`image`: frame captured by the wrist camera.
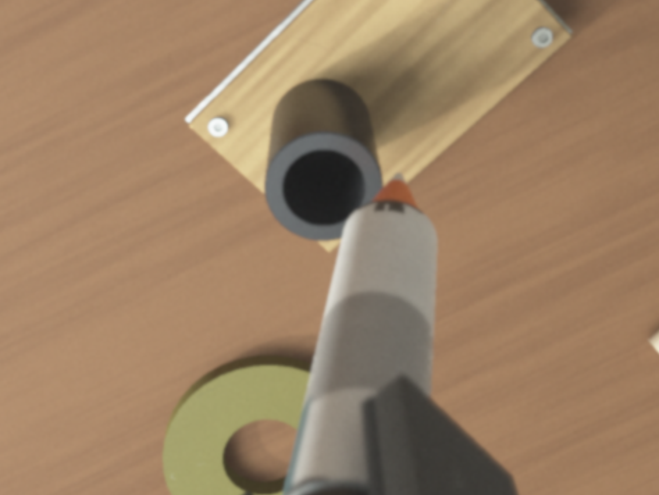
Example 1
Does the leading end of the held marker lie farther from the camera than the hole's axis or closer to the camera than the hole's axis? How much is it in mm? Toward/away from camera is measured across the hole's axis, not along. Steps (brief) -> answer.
Leading end at [398, 176], hole at [323, 188]
Gap along the axis ≈ 2.5 mm
Pushed straight in, it lands at [397, 171]
Its miss has a component of 6.4 px closer to the camera
Scale that way ≈ 4.32 px/mm
Offset = 6.4 / 4.32 = 1.5 mm
So: Closer, 1.5 mm
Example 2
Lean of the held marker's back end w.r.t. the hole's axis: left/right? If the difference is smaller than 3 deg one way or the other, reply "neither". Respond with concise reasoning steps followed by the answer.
Leading end at [398, 176]
50 mm back along its center line: [379, 316]
If it were straight, that would be at [429, 299]
The difference has a component of 51.7 px left
At about 6.35 px/mm, that's 51.7 / 6.35 = 8.1 mm
Its back end leans asin(8.1 / 50) = 9° that way, so its leading end points right
So: Left
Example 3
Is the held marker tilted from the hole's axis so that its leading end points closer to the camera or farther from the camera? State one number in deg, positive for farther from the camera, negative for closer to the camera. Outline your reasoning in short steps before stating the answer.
Leading end at [398, 176]
50 mm back along its center line: [379, 316]
If it were straight, that would be at [429, 299]
The difference has a component of 12.8 px farther from the camera
At about 5.55 px/mm, that's 12.8 / 5.55 = 2.3 mm
Its back end leans asin(2.3 / 50) = 3° that way, so its leading end points closer to the camera
So: -3
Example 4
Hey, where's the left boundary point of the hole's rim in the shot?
[282, 194]
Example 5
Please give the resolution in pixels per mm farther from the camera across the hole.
4.3
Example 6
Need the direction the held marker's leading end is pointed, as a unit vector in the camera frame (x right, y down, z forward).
[0.16, -0.37, 0.91]
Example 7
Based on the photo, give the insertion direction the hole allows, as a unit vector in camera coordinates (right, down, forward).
[0.00, -0.31, 0.95]
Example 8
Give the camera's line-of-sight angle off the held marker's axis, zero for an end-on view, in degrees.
27 deg
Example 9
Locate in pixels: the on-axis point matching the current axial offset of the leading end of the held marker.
[324, 193]
